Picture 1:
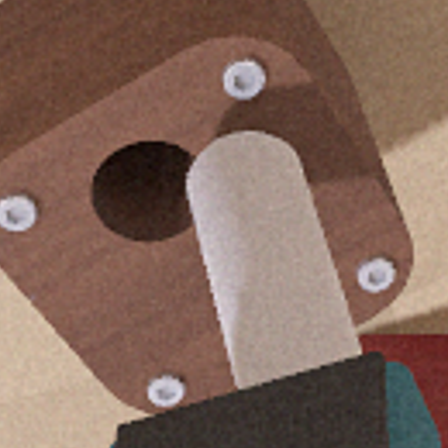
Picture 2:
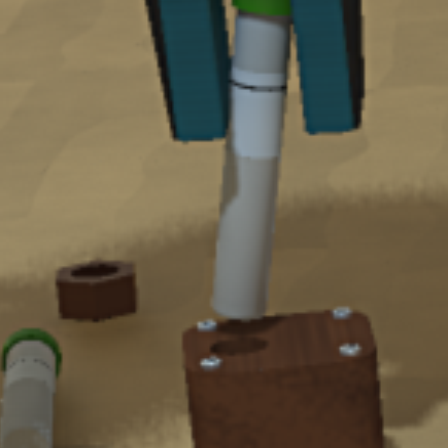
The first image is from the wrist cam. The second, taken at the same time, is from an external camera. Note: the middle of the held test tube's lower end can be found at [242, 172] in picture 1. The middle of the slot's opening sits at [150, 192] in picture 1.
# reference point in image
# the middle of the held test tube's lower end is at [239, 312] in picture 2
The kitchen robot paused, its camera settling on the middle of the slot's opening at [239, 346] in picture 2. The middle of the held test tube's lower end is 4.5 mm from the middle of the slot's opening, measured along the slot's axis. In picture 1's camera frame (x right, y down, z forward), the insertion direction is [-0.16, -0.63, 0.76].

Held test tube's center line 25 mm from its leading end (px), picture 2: [248, 197]
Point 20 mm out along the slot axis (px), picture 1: [168, 306]
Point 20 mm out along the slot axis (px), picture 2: [229, 253]
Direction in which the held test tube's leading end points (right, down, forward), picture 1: [-0.22, -0.74, 0.63]
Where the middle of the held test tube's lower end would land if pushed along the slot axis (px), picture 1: [236, 150]
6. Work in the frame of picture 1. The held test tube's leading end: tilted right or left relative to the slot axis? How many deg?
Left, 2 degrees
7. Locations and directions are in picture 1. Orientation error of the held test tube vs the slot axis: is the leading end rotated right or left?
Left
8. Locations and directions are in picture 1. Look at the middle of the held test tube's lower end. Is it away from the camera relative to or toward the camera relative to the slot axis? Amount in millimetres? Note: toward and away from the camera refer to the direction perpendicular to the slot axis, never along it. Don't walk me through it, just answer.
Toward, 3.0 mm
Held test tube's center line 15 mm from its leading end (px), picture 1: [272, 277]
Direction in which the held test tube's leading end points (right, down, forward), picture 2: [-0.12, 0.92, 0.36]
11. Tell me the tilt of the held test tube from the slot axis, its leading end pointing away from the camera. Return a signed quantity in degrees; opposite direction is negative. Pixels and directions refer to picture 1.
-10
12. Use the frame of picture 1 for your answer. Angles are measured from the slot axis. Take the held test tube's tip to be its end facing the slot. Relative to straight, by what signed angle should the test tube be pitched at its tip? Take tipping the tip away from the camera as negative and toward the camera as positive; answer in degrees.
-10°
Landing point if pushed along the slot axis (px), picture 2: [241, 332]
